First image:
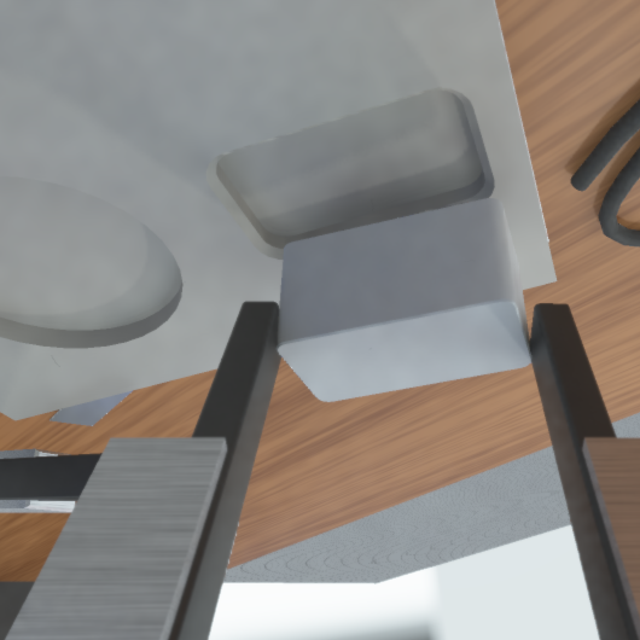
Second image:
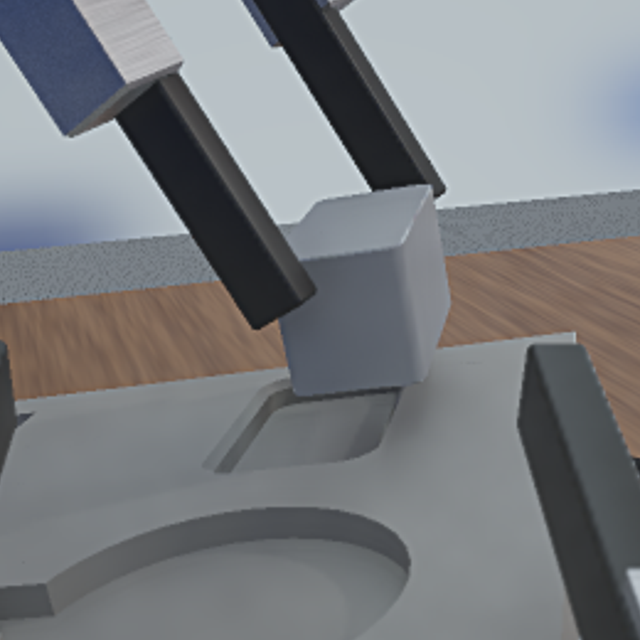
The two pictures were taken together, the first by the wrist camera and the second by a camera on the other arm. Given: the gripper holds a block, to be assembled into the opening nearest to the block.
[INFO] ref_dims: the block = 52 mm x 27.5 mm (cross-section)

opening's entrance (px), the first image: (355, 183)
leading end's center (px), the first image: (404, 257)
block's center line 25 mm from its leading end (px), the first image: (407, 344)
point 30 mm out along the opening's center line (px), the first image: (362, 283)
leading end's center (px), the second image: (378, 346)
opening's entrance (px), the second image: (313, 414)
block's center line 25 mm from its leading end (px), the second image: (356, 235)
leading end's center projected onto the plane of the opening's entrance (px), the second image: (387, 397)
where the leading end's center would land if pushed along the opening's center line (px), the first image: (400, 220)
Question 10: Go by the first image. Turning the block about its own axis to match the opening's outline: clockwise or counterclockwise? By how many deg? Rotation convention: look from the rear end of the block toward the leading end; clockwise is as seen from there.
counterclockwise, 1°
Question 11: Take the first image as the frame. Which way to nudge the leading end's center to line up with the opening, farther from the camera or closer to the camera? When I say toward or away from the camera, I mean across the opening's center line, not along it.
closer
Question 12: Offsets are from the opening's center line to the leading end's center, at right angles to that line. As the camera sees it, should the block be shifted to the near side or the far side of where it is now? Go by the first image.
the near side
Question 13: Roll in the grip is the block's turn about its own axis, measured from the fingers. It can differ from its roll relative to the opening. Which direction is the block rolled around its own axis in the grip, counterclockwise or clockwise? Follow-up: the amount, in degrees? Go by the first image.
counterclockwise, 17°
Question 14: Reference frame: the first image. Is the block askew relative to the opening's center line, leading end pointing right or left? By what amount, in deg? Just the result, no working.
right, 3°
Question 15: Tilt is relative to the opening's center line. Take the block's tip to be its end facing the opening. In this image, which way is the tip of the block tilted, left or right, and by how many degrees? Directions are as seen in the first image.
Right, 3 degrees
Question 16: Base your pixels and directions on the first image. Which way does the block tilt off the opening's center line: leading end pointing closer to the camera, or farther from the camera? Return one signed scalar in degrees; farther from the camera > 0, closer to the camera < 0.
-1
